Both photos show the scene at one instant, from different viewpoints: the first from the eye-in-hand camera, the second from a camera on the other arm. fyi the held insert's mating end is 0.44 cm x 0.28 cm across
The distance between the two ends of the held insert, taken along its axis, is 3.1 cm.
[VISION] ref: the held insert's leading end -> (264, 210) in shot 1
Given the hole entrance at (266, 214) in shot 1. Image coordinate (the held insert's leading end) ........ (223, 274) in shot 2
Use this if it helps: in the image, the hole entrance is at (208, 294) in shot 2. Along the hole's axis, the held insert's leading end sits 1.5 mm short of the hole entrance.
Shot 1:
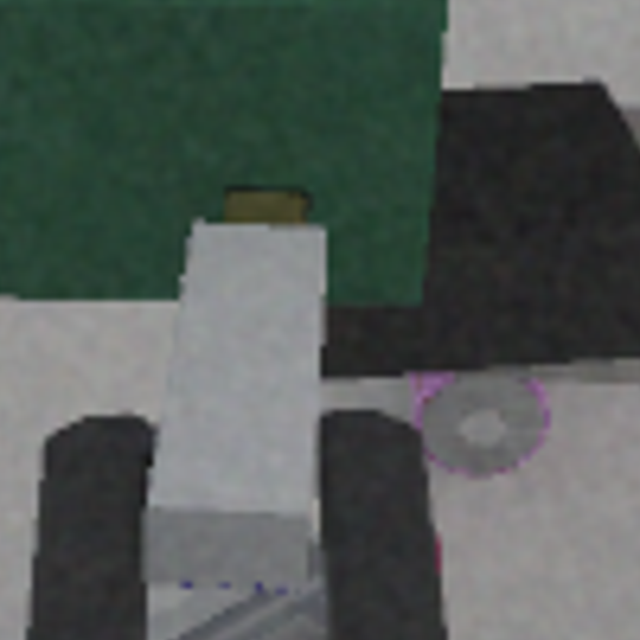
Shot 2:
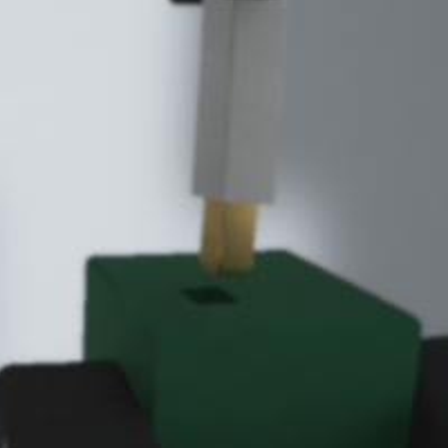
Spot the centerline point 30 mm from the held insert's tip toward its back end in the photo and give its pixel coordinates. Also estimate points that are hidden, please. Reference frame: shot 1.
(228, 536)
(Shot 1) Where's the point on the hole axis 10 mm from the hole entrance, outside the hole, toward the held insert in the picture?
(270, 319)
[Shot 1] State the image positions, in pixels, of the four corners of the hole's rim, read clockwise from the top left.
(222, 188), (311, 189), (308, 239), (221, 238)
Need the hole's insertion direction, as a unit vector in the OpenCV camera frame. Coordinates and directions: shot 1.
[-0.01, -0.61, 0.79]
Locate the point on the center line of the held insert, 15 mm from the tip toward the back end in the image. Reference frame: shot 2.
(239, 72)
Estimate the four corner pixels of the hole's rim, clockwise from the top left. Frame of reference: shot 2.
(177, 287), (218, 286), (239, 302), (196, 304)
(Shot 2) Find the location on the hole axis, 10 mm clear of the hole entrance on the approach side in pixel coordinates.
(213, 160)
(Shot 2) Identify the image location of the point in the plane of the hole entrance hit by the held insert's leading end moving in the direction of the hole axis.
(222, 293)
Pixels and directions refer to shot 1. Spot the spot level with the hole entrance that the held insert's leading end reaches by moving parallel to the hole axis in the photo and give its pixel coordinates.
(264, 195)
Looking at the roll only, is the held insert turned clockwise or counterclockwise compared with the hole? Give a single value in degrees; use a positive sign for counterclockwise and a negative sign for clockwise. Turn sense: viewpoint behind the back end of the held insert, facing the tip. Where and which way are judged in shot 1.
0
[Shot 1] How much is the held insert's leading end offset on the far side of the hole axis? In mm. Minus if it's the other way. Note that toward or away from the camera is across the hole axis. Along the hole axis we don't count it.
-1.2
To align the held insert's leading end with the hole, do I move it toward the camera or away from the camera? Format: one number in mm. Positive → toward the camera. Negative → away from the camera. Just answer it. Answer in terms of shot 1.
-1.2
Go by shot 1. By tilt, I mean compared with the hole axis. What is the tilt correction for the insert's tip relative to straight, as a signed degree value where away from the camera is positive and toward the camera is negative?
-5°
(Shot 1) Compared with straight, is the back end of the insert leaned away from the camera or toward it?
Toward the camera
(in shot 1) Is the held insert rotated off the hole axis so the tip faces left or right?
Right
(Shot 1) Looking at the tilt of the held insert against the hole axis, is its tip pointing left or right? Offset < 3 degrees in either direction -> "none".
Right
